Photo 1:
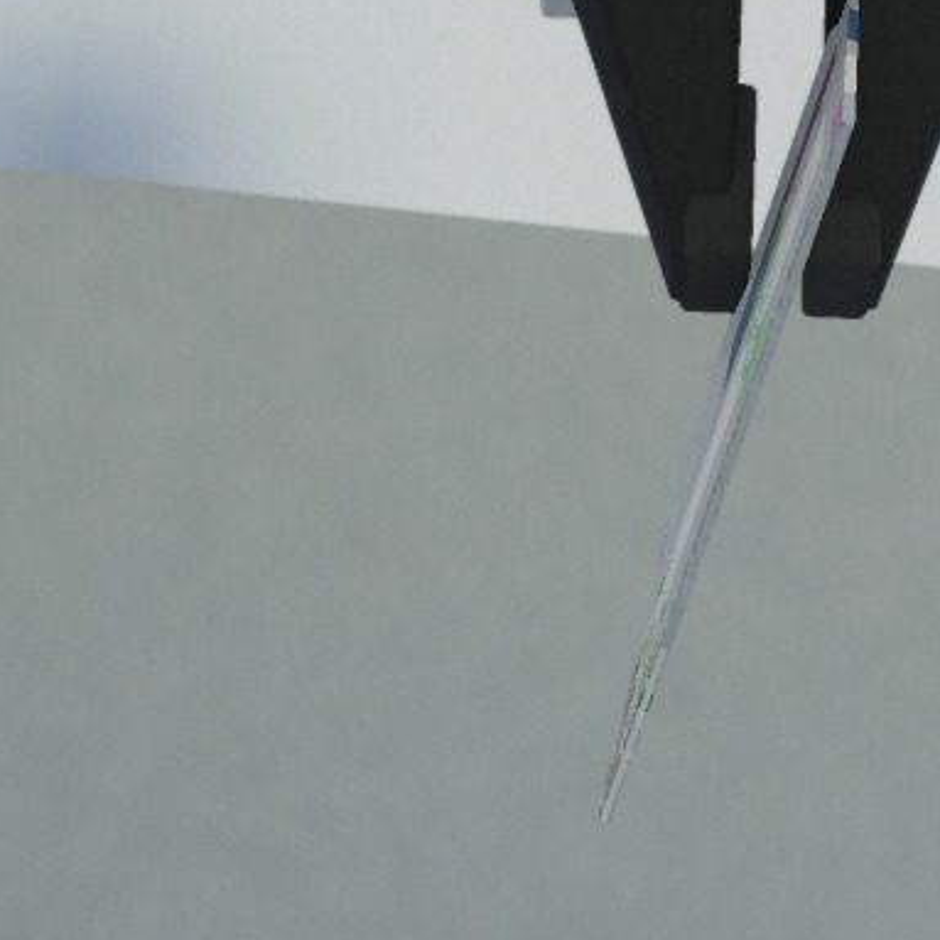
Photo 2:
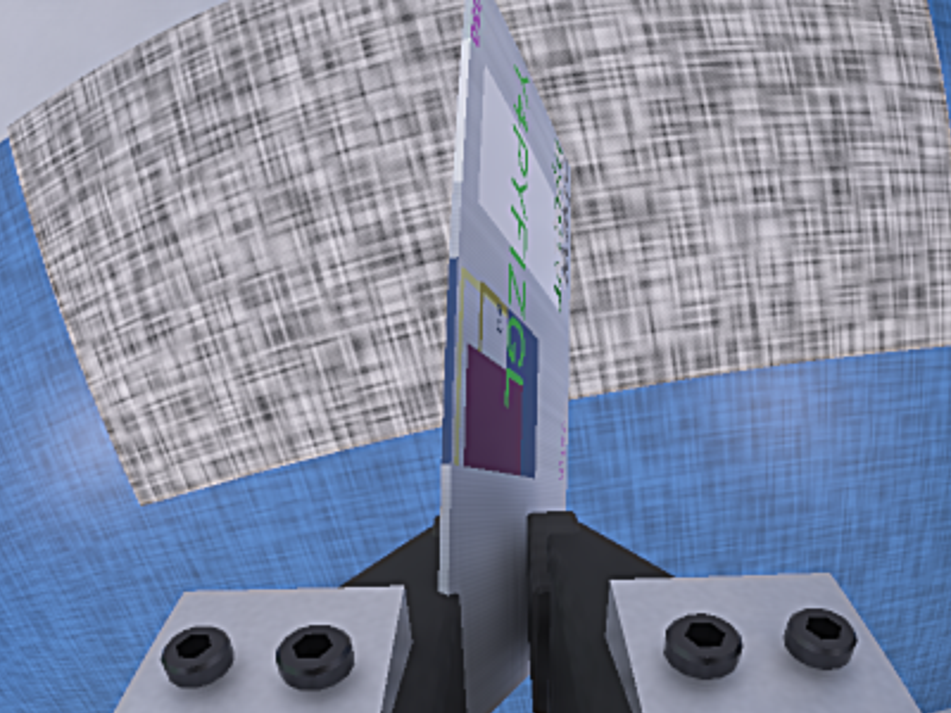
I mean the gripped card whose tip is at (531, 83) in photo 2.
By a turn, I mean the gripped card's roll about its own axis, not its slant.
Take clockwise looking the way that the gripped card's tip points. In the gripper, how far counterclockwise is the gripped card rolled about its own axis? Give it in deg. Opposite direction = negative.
+16

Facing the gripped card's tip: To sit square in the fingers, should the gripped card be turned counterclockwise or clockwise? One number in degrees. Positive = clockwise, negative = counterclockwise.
-16
